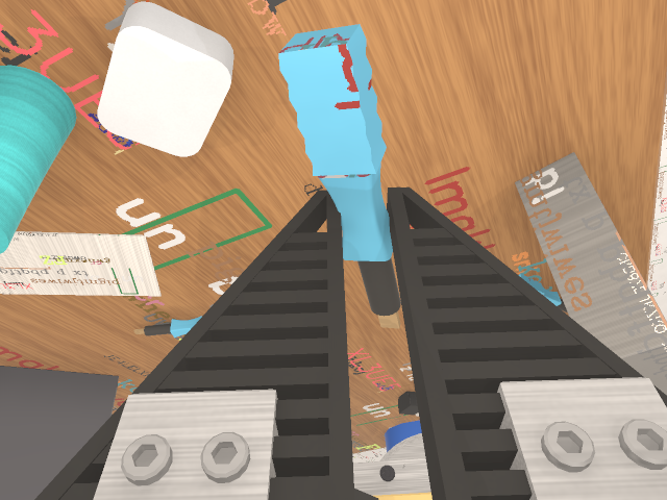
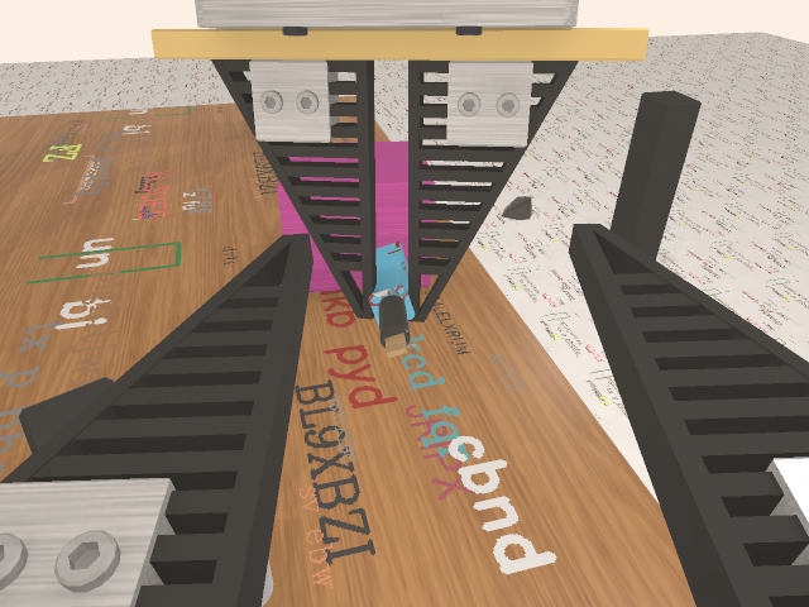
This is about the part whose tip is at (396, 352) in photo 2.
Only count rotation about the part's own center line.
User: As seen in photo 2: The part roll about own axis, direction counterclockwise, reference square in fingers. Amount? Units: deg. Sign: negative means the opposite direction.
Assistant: 17.9
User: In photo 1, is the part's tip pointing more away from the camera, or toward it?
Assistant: away
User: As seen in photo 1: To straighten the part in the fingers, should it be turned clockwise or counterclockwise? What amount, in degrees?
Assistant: counterclockwise, 17.9°
